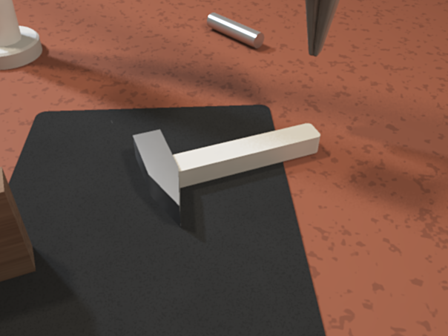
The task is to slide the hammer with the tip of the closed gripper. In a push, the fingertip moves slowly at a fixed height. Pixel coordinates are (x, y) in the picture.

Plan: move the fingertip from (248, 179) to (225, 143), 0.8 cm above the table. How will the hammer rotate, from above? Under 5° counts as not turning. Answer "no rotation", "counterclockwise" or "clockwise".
counterclockwise
